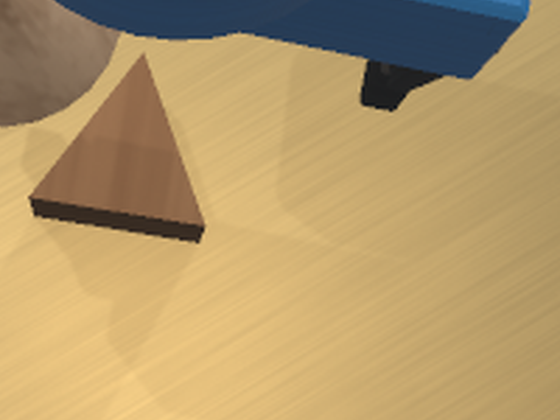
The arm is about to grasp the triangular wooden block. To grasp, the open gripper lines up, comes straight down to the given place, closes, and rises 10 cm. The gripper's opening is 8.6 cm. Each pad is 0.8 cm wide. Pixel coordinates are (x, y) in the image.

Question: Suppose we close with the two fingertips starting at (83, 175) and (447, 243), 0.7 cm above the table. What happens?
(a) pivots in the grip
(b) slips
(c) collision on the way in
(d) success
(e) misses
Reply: c
